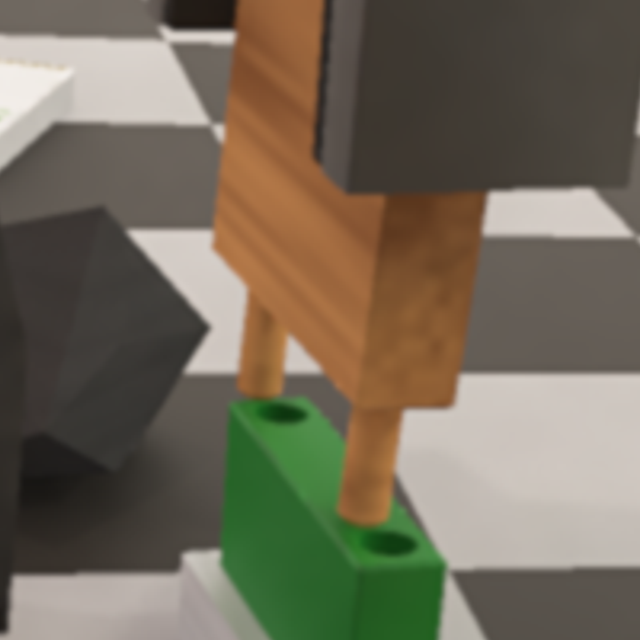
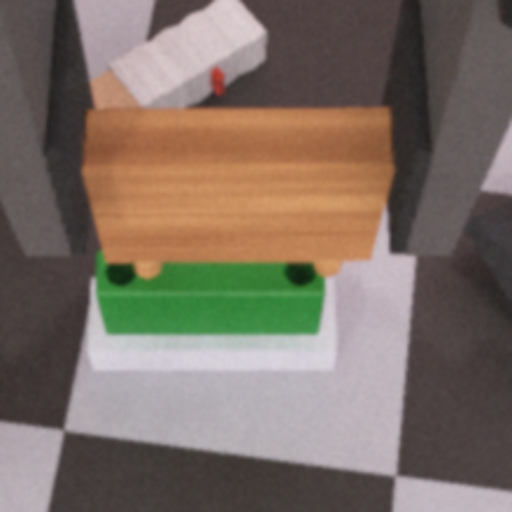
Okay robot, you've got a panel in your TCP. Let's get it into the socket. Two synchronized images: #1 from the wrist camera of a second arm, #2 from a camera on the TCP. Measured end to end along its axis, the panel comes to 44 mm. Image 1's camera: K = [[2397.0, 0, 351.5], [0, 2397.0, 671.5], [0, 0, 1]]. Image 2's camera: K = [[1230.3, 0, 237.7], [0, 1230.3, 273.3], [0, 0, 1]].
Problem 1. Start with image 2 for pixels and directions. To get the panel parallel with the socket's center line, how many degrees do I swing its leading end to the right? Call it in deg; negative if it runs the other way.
0
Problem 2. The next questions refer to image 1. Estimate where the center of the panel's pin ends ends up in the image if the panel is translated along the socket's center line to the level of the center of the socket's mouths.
x=307, y=455
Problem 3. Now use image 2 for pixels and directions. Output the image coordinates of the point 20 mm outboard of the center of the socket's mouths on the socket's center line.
x=207, y=213
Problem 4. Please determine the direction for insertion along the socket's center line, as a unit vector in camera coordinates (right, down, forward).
[0.00, 0.42, 0.91]
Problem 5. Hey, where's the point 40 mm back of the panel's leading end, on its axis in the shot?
x=238, y=151
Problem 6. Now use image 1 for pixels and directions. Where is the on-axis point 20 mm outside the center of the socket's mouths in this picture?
x=349, y=258
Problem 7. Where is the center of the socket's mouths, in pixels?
x=331, y=474
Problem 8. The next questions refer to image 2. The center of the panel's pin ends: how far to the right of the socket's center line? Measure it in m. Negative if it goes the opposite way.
0.0045
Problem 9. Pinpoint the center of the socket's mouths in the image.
x=210, y=271
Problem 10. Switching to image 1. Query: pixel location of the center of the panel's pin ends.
x=307, y=453
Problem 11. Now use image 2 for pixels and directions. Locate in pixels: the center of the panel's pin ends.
x=238, y=266
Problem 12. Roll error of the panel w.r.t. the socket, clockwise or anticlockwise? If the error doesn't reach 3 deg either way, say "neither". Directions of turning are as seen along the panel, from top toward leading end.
neither
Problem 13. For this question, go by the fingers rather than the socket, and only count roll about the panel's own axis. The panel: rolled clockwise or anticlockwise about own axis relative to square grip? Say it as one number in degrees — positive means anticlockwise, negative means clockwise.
0
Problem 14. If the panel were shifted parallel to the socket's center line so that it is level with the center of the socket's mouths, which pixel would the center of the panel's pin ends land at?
x=238, y=267
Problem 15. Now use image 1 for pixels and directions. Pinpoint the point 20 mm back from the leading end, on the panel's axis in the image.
x=335, y=239
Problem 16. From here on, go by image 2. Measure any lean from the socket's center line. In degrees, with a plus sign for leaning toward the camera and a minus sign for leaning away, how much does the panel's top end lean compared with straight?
+3°
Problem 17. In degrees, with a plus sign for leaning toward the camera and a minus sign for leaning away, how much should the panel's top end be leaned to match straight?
-3°
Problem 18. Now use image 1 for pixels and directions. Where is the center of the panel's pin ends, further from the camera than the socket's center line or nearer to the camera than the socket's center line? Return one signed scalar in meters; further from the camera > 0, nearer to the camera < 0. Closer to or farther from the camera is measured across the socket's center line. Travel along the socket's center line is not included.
0.0039
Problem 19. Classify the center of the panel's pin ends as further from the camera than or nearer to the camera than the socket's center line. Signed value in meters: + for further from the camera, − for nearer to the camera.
0.0039
